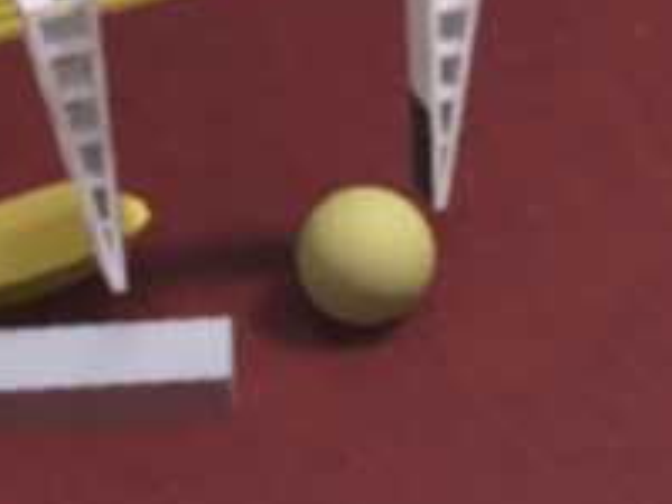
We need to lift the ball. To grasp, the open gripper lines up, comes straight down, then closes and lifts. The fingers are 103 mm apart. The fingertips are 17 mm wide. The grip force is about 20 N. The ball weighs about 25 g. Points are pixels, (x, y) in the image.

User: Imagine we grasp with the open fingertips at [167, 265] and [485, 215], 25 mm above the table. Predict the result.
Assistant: It's held firmly, and lifts cleanly.
